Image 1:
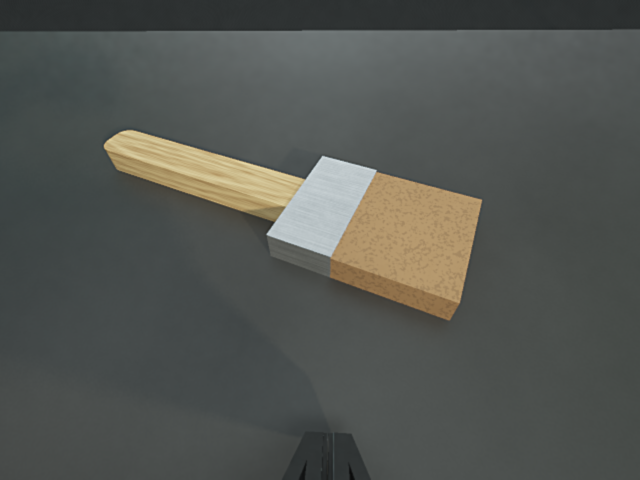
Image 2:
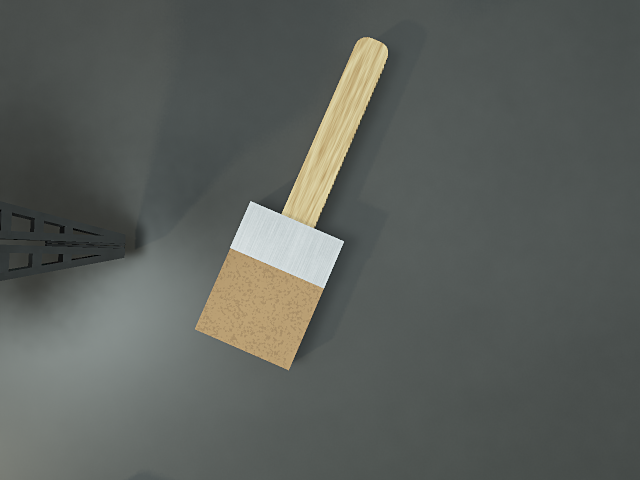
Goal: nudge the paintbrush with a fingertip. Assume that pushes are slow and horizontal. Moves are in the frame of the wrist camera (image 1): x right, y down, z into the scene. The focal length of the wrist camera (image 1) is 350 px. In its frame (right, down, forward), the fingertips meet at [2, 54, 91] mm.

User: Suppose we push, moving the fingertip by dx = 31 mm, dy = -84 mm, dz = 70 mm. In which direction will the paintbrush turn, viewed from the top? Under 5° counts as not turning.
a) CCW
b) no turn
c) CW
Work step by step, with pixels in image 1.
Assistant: The push goes from [327, 447] to [392, 175].
In image 1, it goes mostly up.
The center of mass is at [304, 205].
The push's line passes right of the center of mass.
Pushing up, right of the center of mass, turns it counterclockwise.
Answer: a

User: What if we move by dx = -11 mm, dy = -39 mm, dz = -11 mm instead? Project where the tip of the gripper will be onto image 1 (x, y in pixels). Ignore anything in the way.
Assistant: [281, 306]

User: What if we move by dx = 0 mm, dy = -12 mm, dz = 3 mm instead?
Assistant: [327, 395]
